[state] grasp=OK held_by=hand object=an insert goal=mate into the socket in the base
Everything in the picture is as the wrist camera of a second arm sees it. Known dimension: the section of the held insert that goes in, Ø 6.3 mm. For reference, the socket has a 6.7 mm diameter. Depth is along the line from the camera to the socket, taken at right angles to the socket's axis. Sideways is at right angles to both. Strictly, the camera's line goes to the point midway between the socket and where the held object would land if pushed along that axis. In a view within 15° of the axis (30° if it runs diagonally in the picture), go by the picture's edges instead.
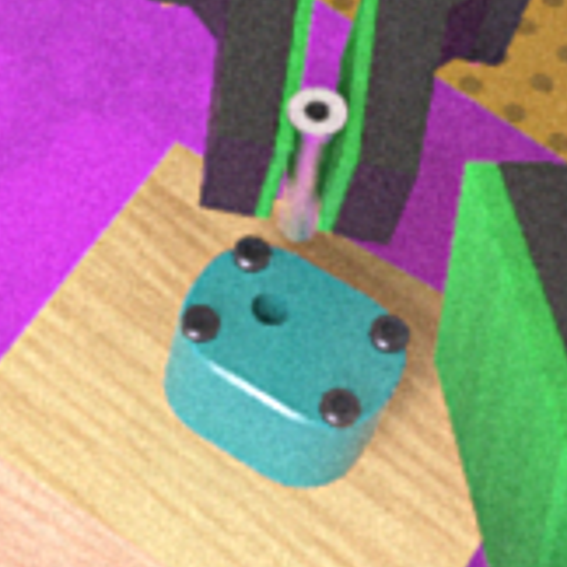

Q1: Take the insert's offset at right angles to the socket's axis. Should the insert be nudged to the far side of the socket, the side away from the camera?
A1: No
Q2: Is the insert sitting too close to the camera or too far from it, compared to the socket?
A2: Too far
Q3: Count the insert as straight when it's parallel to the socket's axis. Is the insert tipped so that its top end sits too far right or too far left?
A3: left
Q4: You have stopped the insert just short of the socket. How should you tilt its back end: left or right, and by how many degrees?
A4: Right, 5.0°
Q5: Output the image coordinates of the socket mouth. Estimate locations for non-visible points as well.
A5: [270, 309]
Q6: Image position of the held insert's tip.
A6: [298, 224]
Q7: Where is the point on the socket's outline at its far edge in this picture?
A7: [275, 293]
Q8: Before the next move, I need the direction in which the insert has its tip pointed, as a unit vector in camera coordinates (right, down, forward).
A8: [0.07, 0.57, 0.82]
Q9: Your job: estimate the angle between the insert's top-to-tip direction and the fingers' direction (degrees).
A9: 90.8
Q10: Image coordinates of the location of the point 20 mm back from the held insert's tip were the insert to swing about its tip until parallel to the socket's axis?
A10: [322, 152]
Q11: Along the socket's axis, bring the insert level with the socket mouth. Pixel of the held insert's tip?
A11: [274, 294]
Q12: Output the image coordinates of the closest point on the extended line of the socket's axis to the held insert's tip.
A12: [294, 239]
